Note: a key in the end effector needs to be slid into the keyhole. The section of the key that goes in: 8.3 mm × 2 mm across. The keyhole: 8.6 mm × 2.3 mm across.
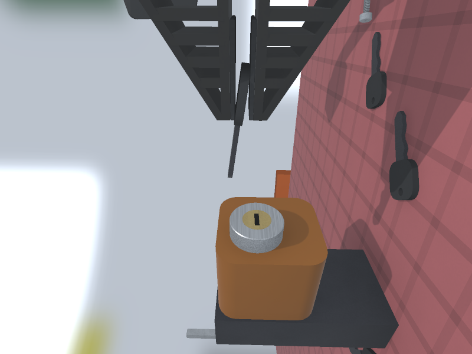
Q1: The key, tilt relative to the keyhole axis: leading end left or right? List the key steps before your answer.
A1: Leading end at (229, 176)
30 mm back along its center line: (239, 110)
If it were straight, that would be at (229, 109)
The difference has a component of 10.3 px right
At about 2.65 px/mm, that's 10.3 / 2.65 = 3.9 mm
Its tail end leans asin(3.9 / 30) = 7° that way, so its leading end points left
Final answer: left

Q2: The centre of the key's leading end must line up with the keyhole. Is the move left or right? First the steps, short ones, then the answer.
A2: Leading end at (229, 176), keyhole at (256, 219)
Gap along the axis ≈ 25.8 mm
Pushed straight in, it lands at (230, 220)
Its miss has a component of 26.3 px left
Scale that way ≈ 2.05 px/mm
Offset = 26.3 / 2.05 = 12.8 mm
Final answer: right

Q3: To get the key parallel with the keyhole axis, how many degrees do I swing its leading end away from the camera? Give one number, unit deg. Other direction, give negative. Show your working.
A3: Leading end at (229, 176)
30 mm back along its center line: (239, 110)
If it were straight, that would be at (229, 109)
The difference has a component of 0.2 px away from the camera
At about 0.92 px/mm, that's 0.2 / 0.92 = 0.2 mm
Its tail end leans asin(0.2 / 30) = 0° that way
Final answer: 0
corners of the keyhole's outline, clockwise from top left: (254, 213), (258, 213), (259, 225), (254, 225)
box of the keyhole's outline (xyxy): [254, 213, 259, 225]
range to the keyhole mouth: 13.7 cm
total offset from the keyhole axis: 12.9 mm
